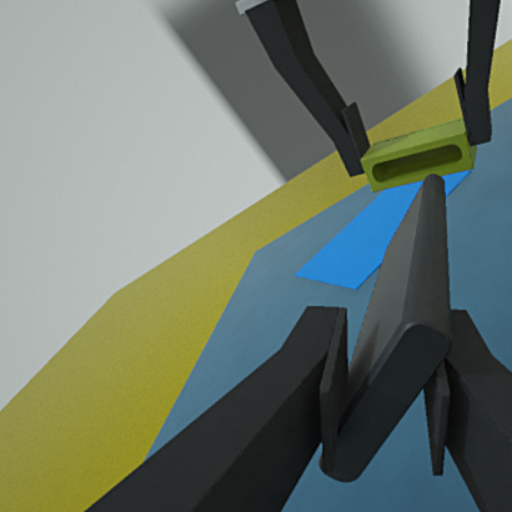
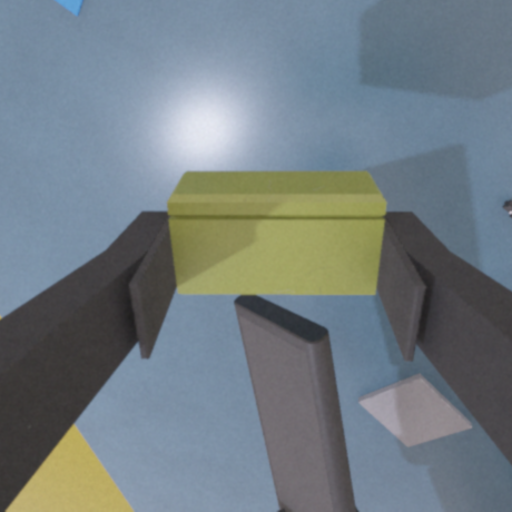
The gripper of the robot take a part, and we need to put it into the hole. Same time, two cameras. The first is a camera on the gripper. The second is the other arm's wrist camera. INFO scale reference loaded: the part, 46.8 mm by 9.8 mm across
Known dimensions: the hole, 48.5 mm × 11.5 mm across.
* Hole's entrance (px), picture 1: (415, 164)
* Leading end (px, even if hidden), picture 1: (414, 218)
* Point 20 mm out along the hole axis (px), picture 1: (408, 179)
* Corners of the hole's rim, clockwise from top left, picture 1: (369, 165), (459, 141), (464, 163), (376, 185)
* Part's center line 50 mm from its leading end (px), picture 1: (407, 257)
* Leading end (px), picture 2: (276, 313)
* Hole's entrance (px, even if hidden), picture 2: (276, 274)
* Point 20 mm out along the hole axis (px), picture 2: (276, 324)
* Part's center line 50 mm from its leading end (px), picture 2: (296, 419)
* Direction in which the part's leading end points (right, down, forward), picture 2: [-0.17, -0.95, -0.25]
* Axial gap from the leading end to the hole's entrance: 30.1 mm
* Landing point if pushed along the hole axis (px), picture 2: (276, 245)
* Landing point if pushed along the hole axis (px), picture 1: (424, 192)

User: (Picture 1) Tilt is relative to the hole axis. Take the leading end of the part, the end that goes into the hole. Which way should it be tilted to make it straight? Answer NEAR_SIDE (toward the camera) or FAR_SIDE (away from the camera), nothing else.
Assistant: NEAR_SIDE

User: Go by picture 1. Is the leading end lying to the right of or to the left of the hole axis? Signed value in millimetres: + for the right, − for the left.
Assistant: 10.0

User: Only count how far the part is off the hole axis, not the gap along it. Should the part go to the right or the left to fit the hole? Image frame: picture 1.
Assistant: It should go to the left.

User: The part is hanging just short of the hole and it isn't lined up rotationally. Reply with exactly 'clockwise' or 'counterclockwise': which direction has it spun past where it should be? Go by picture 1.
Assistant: counterclockwise

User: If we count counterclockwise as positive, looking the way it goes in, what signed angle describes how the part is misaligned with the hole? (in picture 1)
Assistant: 46°

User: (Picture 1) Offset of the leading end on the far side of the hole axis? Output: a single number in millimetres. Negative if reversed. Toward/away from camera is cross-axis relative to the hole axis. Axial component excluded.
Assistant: 12.6

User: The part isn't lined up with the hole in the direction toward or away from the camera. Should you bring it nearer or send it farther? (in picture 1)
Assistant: Nearer

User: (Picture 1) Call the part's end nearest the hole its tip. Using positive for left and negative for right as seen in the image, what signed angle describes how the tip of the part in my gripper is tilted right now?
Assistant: 2°

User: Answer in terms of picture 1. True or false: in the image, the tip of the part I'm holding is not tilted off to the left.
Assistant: False

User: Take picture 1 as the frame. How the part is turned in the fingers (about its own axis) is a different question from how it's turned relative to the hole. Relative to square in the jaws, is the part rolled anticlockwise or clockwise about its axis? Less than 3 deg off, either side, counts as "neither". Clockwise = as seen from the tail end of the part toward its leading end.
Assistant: Clockwise

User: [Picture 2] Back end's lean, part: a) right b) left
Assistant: a

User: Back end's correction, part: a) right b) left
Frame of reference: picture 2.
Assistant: b
